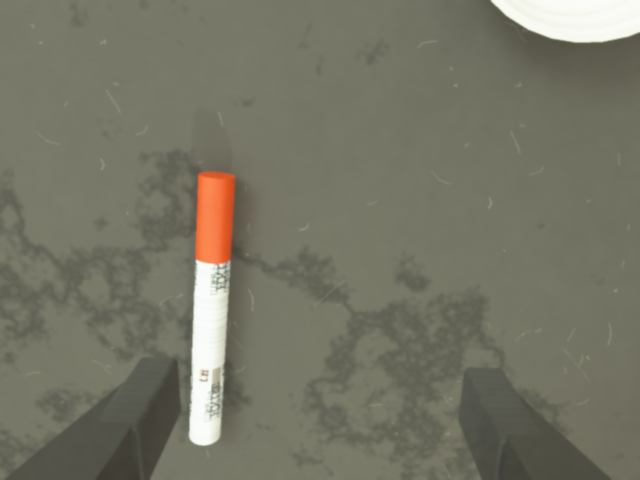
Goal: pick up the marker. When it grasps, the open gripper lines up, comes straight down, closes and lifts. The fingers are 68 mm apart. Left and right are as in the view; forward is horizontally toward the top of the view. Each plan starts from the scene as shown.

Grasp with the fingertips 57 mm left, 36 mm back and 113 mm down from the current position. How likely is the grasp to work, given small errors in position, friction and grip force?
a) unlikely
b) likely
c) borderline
a

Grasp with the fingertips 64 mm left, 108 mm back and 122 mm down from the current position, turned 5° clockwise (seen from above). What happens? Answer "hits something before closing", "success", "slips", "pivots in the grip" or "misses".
success

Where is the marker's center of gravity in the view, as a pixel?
[210, 314]

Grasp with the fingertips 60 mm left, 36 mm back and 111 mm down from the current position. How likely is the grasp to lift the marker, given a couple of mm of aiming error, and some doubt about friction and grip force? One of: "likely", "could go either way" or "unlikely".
unlikely

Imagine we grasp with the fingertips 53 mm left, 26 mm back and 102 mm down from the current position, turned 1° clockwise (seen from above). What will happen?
The fingers miss it, and close on air.

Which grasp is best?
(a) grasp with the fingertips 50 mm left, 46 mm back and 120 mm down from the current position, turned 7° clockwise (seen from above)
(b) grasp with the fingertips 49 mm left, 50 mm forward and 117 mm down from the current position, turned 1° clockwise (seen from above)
(a)

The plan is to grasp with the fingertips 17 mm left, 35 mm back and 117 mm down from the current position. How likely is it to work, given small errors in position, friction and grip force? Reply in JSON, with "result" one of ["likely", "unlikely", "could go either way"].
{"result": "unlikely"}
